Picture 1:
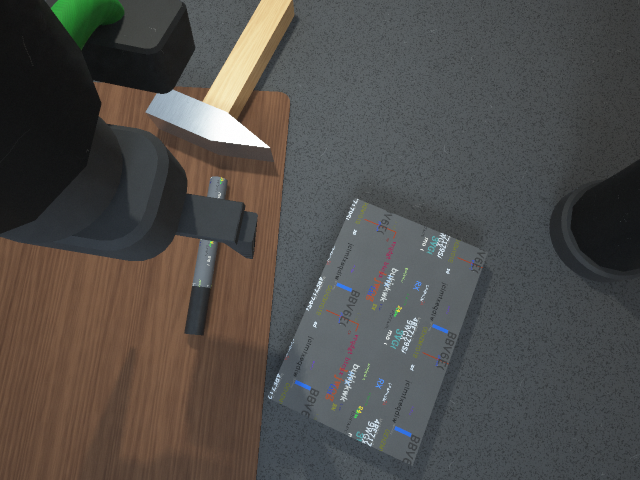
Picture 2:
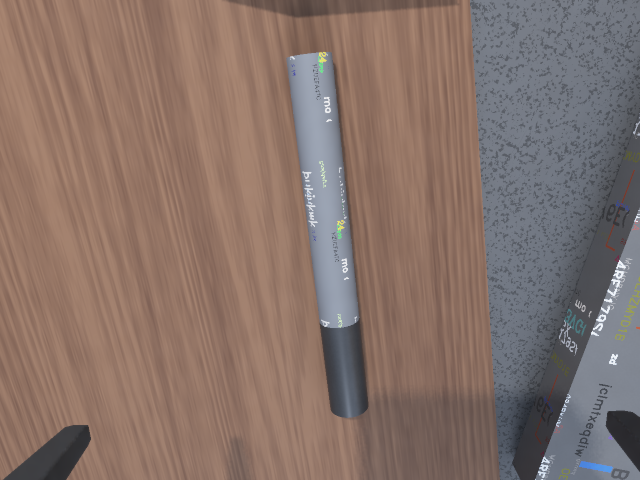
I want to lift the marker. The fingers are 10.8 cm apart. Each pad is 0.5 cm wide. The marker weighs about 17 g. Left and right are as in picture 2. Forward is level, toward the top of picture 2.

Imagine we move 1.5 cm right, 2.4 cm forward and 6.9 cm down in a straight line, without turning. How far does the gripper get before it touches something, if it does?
All the way
